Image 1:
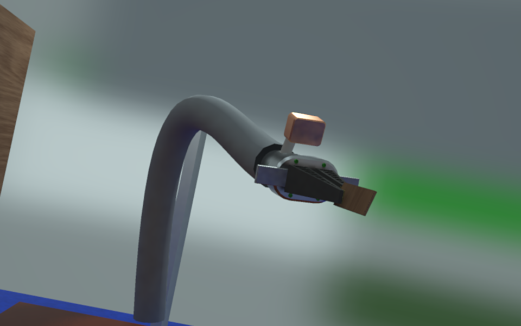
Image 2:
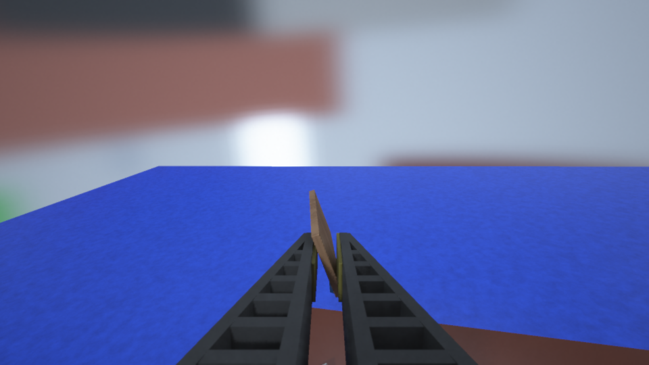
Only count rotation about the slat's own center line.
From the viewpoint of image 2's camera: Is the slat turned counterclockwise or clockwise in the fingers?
counterclockwise

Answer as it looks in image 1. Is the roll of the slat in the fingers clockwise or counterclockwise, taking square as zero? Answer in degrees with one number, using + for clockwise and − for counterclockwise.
19.7

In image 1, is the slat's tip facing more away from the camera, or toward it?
toward

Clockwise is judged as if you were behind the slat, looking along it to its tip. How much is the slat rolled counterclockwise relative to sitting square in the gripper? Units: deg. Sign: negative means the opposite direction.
19.7
